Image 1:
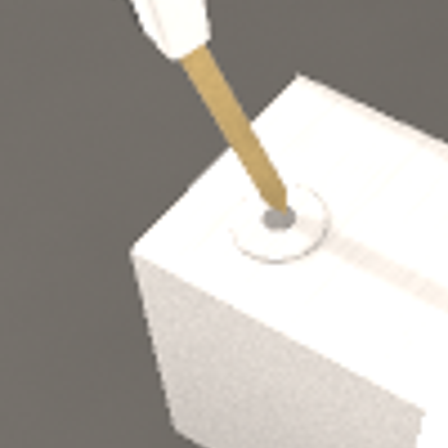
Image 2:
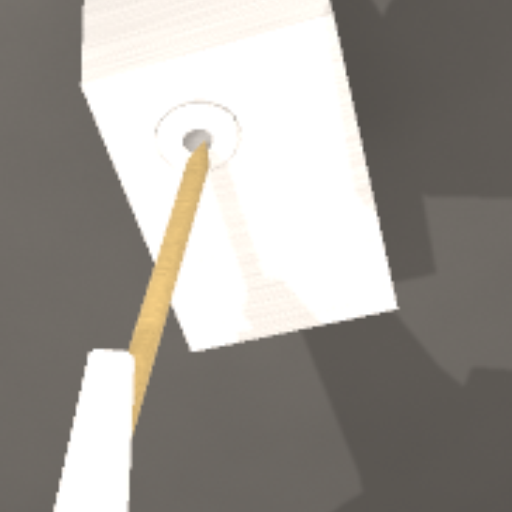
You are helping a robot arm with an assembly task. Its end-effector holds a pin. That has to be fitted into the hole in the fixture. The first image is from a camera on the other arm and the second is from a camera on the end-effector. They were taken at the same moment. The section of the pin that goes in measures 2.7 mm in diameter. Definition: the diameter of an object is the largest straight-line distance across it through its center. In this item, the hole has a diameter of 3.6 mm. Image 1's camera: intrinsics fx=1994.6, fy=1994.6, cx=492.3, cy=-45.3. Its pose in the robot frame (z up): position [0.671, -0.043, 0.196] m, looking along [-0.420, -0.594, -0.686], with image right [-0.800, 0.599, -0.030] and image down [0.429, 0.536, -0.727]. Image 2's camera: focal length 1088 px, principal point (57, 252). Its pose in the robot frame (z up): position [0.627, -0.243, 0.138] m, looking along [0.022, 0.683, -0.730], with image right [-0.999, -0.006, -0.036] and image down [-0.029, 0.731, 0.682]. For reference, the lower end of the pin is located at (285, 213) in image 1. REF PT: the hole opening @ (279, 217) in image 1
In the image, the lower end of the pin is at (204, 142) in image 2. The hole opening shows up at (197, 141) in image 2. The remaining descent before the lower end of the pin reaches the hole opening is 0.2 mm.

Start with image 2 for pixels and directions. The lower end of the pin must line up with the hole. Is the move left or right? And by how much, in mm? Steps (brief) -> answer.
Leading end at (204, 142), hole at (197, 141)
Gap along the axis ≈ 0.2 mm
Pushed straight in, it lands at (204, 141)
Its miss has a component of 6.5 px right
Scale that way ≈ 8.47 px/mm
Offset = 6.5 / 8.47 = 0.8 mm
So: Left, 0.8 mm
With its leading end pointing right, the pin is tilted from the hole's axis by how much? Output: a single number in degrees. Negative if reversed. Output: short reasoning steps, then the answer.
Leading end at (204, 142)
30 mm back along its center line: (150, 324)
If it were straight, that would be at (223, 326)
The difference has a component of 72.6 px left
At about 10.1 px/mm, that's 72.6 / 10.1 = 7.2 mm
Its rear end leans asin(7.2 / 30) = 14° that way, so its leading end points right
So: 14
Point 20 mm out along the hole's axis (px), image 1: (258, 86)
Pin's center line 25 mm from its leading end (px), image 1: (210, 84)
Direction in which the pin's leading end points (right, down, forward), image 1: [0.20, 0.59, 0.78]
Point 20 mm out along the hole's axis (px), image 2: (208, 256)
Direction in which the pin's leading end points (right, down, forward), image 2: [0.27, -0.68, 0.68]
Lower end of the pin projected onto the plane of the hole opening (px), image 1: (285, 214)
